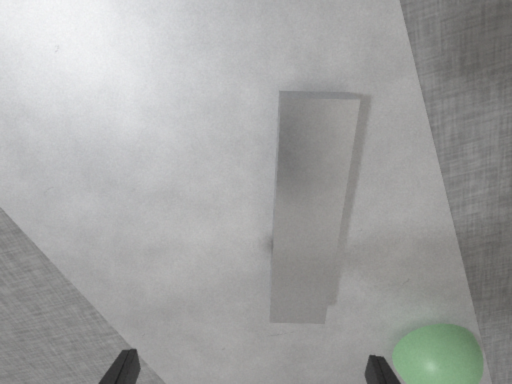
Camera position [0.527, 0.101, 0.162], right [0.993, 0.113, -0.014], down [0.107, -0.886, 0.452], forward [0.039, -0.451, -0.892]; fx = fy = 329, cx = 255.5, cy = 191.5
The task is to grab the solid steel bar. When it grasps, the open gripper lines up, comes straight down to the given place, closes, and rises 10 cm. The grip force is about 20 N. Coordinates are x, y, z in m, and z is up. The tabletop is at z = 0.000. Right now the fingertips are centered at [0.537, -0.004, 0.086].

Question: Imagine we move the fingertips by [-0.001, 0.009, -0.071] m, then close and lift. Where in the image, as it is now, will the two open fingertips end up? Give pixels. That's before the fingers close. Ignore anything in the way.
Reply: [180, 227] and [331, 231]

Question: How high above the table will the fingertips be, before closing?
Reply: 0.015 m

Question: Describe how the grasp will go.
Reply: A finger hits the solid steel bar on the way in.

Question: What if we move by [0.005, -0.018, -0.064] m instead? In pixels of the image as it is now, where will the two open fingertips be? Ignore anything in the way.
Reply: [188, 274] and [333, 278]

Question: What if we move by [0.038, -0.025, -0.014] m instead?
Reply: [242, 373] and [428, 377]

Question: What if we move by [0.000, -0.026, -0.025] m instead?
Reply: [160, 346] and [335, 350]
